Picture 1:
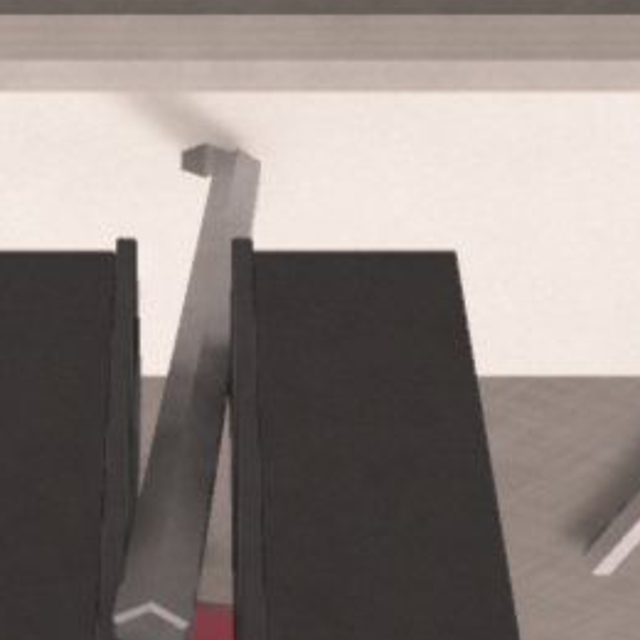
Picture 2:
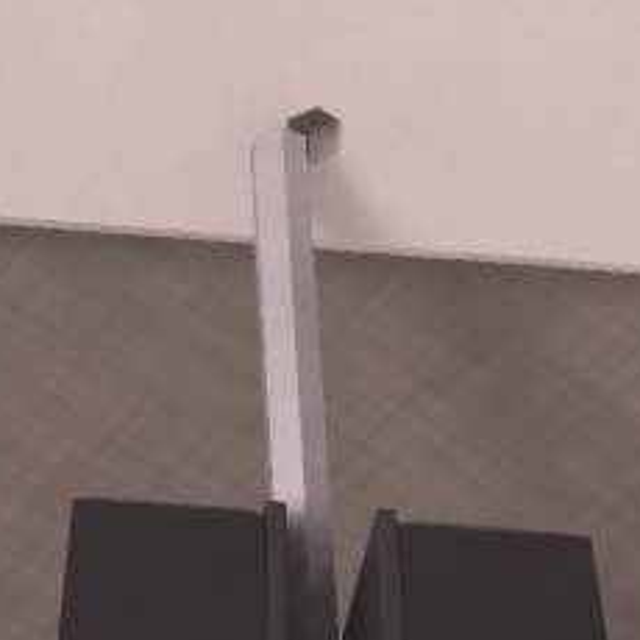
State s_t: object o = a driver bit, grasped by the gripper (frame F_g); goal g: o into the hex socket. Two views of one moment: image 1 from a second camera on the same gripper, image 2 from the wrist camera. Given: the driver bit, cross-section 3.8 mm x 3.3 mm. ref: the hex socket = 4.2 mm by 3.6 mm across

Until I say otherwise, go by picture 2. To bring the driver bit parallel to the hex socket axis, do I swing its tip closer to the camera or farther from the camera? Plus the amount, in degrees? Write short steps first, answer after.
If it were straight, the driver bit would be seen about 28° from end-on
It's seen about 59° from end-on
Its tail end leans 59 - 28 = 31° farther from the camera, so its tip points closer to the camera
Final answer: 31 deg farther
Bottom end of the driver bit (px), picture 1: (238, 171)
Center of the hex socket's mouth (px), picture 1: (205, 160)
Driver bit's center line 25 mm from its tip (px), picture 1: (207, 334)
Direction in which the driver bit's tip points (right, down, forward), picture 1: [0.09, -0.35, 0.93]
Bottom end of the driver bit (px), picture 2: (277, 140)
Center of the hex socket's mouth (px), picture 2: (313, 136)
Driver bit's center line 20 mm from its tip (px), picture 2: (295, 435)
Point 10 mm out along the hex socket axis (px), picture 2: (320, 217)
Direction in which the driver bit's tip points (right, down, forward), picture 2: [-0.03, -0.95, 0.32]
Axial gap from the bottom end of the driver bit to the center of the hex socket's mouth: 1.0 mm
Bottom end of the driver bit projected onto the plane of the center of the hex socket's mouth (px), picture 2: (276, 133)
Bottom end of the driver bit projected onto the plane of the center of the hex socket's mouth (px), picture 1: (238, 160)
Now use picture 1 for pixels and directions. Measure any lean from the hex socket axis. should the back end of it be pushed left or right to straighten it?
right
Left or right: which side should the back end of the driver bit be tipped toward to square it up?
Right
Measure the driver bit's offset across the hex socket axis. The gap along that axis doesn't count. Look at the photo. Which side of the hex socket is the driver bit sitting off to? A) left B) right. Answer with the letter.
B
